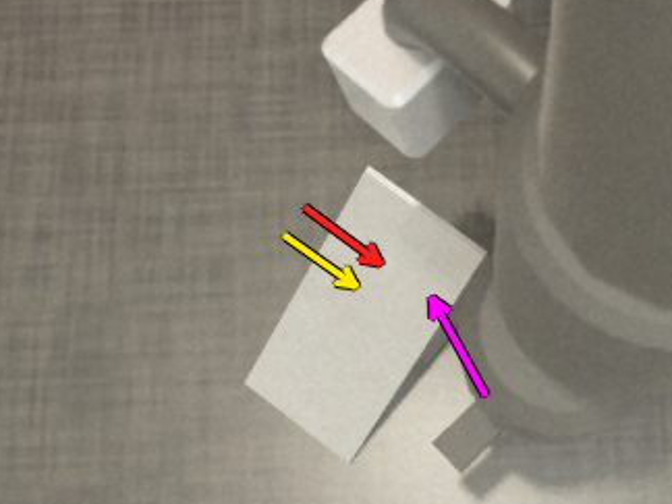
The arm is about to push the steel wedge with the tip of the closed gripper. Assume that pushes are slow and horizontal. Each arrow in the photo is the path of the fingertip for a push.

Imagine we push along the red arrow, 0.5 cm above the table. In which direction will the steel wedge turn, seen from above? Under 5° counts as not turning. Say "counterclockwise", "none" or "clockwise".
clockwise
